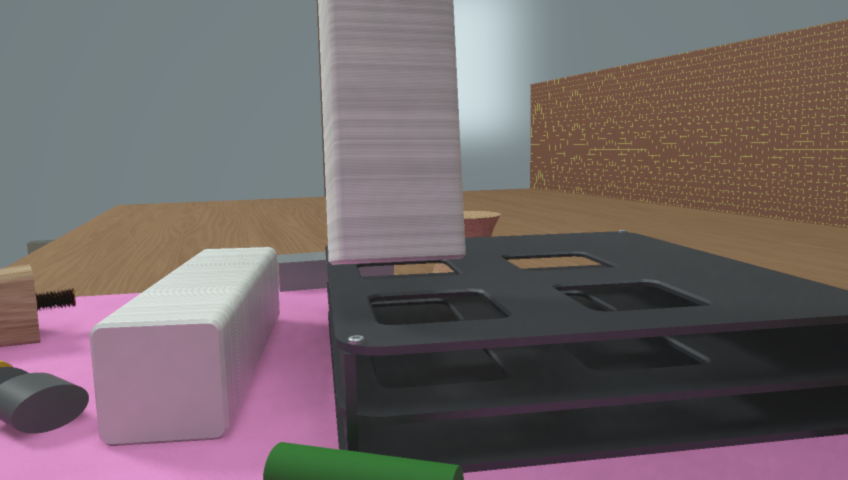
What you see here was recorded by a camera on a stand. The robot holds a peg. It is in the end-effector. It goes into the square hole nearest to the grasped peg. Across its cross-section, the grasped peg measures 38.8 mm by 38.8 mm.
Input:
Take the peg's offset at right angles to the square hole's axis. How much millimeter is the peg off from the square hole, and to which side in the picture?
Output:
13 mm to the left
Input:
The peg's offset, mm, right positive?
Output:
-13 mm
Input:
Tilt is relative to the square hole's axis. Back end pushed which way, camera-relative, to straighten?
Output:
Toward the camera.
